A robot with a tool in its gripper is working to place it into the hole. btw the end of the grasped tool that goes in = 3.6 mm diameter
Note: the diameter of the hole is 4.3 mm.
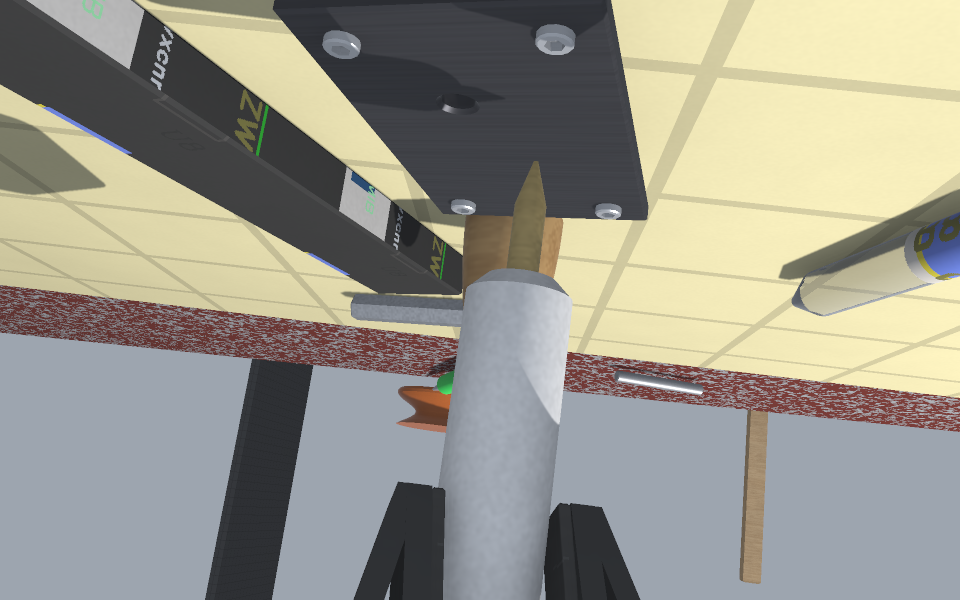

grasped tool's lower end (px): [536, 161]
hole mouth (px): [457, 104]
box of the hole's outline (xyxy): [440, 95, 475, 112]
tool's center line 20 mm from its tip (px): [515, 330]
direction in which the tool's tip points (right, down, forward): [0.13, -0.96, 0.25]
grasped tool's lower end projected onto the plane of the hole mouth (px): [542, 103]

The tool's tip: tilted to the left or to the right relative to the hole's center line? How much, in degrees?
0 deg

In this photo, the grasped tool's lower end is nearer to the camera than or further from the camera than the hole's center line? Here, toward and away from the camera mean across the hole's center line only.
nearer

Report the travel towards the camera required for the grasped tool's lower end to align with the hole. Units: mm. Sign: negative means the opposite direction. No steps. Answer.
-3
